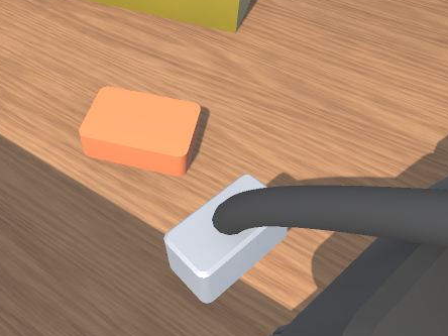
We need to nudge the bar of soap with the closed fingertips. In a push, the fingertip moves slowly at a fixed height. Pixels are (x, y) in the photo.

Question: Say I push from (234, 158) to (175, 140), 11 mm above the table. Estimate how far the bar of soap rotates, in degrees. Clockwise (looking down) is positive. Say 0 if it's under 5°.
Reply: 0
